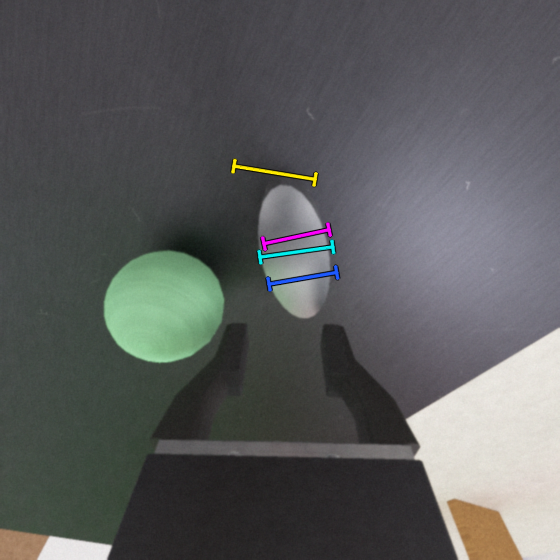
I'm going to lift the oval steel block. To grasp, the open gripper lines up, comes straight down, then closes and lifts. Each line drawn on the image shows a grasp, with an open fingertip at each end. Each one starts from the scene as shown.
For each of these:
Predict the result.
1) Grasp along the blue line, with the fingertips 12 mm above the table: It's held firmly, and lifts cleanly.
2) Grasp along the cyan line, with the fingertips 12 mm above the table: It's held firmly, and lifts cleanly.
